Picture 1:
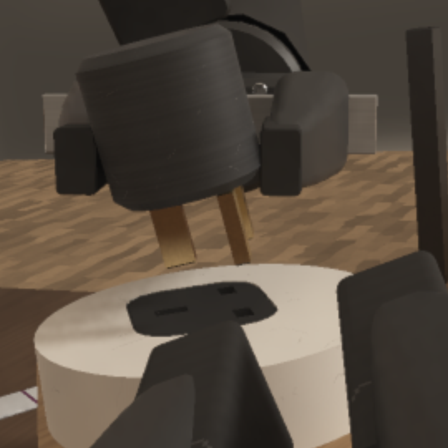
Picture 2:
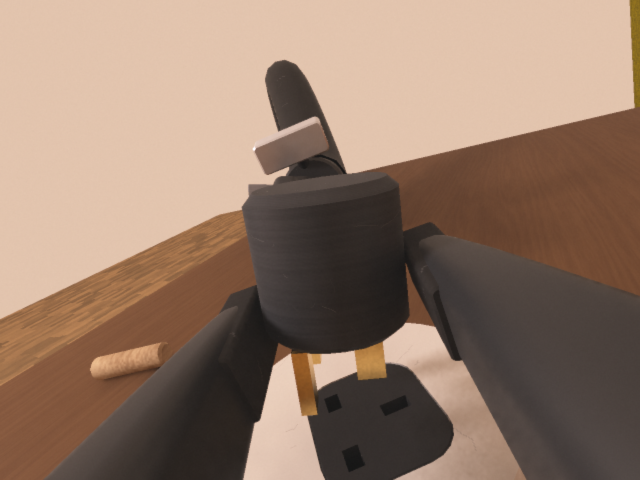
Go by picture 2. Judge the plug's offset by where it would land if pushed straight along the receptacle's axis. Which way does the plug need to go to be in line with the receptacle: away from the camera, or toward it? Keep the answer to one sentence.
It needs to go toward the camera.

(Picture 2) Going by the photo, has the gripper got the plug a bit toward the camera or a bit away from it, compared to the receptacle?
A bit away from the camera, 2 mm.

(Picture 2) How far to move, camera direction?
2 mm toward the camera.

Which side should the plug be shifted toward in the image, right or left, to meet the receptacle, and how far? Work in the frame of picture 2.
Right, 4 mm

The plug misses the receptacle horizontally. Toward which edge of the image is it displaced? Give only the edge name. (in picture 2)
left

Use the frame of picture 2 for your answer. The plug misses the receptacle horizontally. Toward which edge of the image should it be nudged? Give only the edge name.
right

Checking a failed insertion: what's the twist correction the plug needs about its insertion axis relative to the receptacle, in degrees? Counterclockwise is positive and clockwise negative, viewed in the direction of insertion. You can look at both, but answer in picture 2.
14.6°

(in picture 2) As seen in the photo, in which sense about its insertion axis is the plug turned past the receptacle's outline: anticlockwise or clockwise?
clockwise

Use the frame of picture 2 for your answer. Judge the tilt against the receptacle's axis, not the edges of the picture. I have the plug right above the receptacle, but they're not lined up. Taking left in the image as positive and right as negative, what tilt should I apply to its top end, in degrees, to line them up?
8.7°

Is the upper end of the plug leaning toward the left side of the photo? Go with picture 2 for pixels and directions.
No
